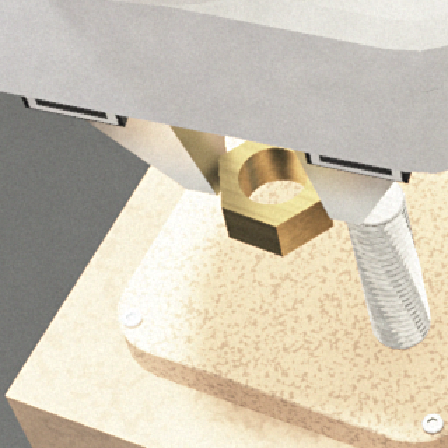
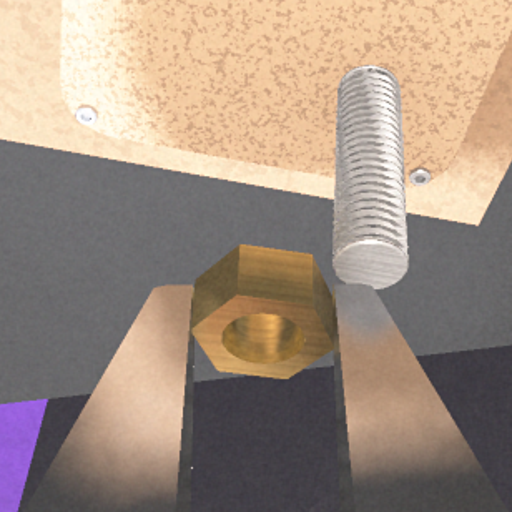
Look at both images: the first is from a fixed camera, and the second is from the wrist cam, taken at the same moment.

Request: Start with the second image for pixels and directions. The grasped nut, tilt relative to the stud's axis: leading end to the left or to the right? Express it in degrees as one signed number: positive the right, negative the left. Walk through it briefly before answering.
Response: Leading end at (265, 287)
10 mm back along its center line: (263, 338)
If it were straight, that would be at (260, 338)
The difference has a component of 2.8 px to the right
At about 6.61 px/mm, that's 2.8 / 6.61 = 0.4 mm
Its back end leans asin(0.4 / 10) = 2° that way, so its leading end points to the left
So: -2
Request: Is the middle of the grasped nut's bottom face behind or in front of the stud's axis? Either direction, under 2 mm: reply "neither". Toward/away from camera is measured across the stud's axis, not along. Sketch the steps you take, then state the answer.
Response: The second image: leading end at (265, 287), stud at (370, 267)
The first image: leading end at (280, 208), stud at (373, 199)
Let g be the gap along the axis, d the offset away from the second image's camera, and s the offset to the right in the second image
s ≈ -16.3 mm
In the second image it looks 3.1 mm out along the axis: 0.75 g + 0.66 d + 0.05 s = 3.1
In the first image it looks 2.1 mm out along the axis: 0.59 g - 0.73 d - 0.35 s = 2.1
Solving: g = 0.5 mm, d = 5.4 mm
So: Behind
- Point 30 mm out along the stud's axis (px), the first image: (350, 99)
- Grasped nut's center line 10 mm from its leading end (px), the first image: (273, 176)
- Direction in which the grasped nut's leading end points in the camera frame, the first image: [0.01, 0.52, 0.85]
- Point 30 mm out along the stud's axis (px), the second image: (372, 438)
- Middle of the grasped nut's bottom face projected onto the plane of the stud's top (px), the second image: (265, 284)
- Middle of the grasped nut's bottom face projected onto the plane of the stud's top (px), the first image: (280, 210)
